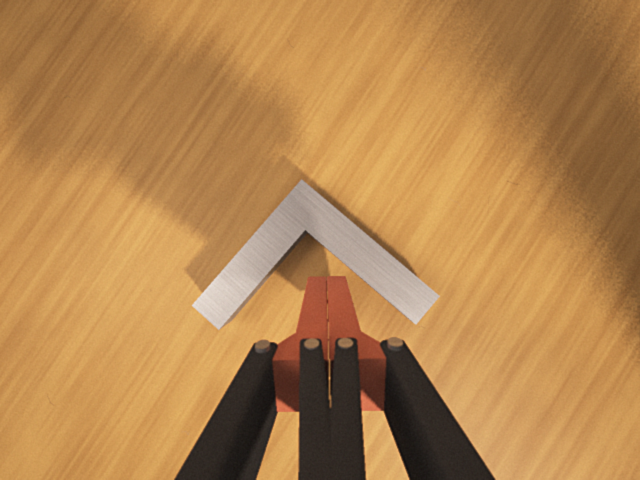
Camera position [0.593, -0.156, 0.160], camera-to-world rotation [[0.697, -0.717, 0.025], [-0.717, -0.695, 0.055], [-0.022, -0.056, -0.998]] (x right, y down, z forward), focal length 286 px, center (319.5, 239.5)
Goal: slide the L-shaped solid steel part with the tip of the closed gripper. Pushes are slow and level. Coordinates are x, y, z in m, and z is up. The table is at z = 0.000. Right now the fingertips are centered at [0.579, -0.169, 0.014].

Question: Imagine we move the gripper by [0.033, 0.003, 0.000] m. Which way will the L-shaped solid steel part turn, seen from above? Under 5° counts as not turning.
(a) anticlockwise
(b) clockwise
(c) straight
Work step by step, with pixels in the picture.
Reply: The push goes from [327, 294] to [368, 242].
In the picture, it goes mostly up.
The center of mass is at [312, 257].
The push's line passes right of the center of mass.
Pushing up, right of the center of mass, turns it counterclockwise.
Answer: a

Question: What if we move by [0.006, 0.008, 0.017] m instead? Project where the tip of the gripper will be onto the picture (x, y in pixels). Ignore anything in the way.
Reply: [323, 276]

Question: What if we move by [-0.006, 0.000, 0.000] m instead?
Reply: [319, 302]

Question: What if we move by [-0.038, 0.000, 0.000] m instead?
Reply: [274, 349]

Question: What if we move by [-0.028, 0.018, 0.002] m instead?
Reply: [261, 309]
